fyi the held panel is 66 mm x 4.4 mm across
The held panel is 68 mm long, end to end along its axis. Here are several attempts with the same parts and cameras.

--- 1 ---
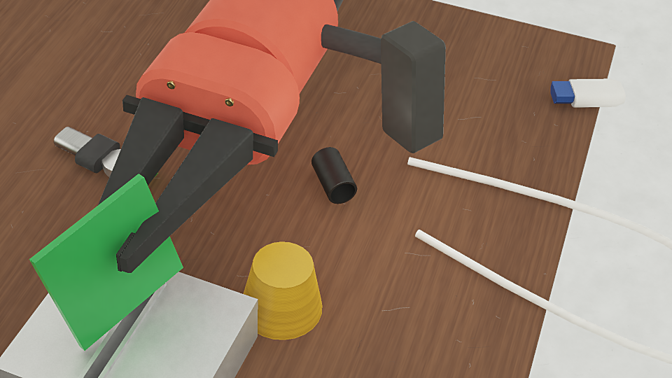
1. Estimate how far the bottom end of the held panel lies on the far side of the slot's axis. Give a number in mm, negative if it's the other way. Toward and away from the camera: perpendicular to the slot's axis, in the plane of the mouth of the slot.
8.6
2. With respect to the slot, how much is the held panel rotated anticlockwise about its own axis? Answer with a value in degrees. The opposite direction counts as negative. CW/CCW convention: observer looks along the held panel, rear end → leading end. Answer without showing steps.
-23.2
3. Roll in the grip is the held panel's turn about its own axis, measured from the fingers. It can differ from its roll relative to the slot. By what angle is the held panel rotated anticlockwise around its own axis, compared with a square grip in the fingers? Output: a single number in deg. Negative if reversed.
-23.4
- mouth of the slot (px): (123, 328)
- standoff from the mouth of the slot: 6.2 mm

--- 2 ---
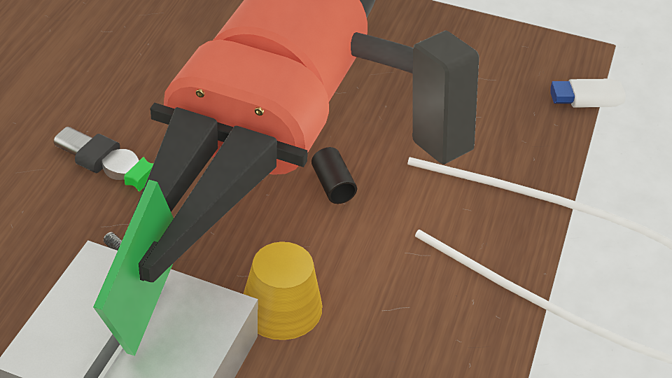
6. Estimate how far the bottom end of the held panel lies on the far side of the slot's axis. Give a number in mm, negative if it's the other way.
10.0
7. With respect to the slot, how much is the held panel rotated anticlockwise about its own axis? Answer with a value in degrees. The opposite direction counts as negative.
3.2
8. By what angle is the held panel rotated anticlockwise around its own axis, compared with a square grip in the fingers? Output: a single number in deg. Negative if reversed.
3.0
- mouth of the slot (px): (123, 328)
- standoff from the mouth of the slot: 11.4 mm

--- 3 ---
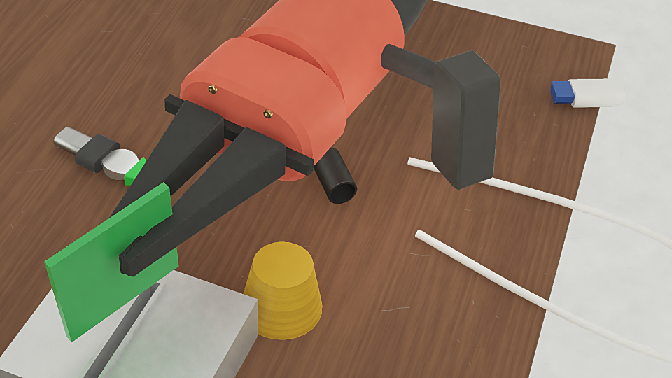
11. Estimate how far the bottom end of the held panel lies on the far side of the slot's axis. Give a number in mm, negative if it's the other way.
3.0
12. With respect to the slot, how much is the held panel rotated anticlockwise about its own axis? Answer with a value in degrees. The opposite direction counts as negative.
-25.1
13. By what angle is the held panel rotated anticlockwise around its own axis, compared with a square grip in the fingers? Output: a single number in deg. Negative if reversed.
-16.2
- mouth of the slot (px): (123, 328)
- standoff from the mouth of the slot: 18.4 mm

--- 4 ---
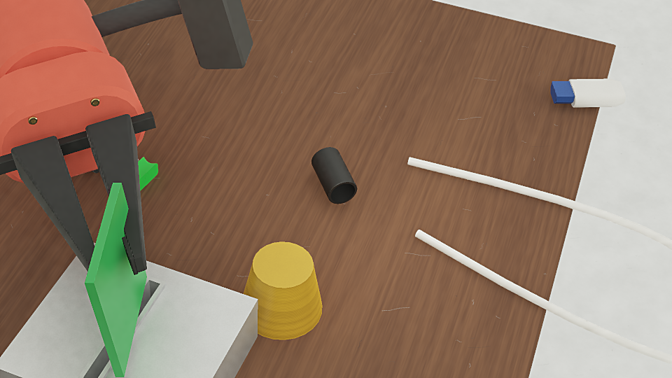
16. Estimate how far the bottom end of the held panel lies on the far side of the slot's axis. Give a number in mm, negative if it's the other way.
0.4
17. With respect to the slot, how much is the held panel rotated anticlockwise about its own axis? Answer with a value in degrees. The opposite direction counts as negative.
18.5
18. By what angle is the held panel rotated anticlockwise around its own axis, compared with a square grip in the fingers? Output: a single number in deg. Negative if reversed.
-24.8
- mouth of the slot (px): (123, 328)
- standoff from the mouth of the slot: 1.5 mm
